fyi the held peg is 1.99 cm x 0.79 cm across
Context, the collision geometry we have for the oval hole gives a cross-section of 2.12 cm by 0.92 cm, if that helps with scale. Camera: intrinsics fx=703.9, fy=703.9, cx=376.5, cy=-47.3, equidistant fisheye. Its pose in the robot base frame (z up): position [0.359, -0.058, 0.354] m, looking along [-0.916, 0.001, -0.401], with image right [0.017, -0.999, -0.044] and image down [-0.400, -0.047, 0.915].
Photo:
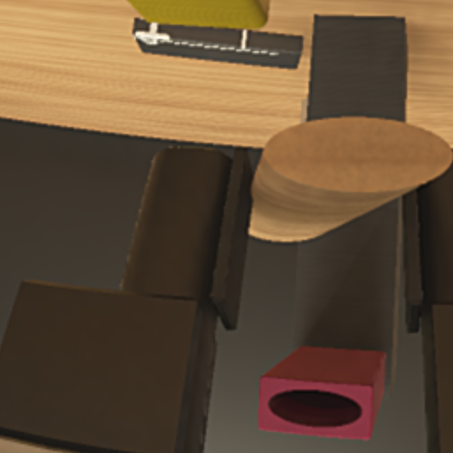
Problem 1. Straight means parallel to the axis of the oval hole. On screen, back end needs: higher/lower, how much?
Lower, 3°
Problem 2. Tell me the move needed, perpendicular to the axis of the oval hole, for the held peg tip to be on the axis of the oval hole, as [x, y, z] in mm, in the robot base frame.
[0.7, -8.4, 42.7]
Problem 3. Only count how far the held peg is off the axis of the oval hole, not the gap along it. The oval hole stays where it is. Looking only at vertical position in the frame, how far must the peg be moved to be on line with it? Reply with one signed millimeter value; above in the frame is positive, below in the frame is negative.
-43.0 mm
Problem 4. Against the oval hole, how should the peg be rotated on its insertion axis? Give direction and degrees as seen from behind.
Clockwise 4°
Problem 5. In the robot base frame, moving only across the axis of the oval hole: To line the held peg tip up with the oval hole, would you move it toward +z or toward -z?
+z
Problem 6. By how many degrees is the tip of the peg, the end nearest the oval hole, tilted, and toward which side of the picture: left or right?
16° to the left
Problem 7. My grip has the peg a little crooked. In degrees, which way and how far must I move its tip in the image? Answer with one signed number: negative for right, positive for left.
-16°
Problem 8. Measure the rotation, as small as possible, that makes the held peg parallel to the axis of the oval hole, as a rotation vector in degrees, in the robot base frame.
[0, -4, 16]
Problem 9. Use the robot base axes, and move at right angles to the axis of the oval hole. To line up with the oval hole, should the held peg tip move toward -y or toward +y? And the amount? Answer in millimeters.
-y, 8.4 mm
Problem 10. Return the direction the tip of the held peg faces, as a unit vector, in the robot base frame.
[-0.98, 0.19, 0.07]
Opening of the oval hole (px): (314, 408)
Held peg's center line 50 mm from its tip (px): (313, 197)
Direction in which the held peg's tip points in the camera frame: [-0.21, 0.44, 0.87]
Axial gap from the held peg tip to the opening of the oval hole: 4.3 mm
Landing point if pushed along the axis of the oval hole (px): (287, 224)
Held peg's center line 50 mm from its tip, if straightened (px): (222, 211)
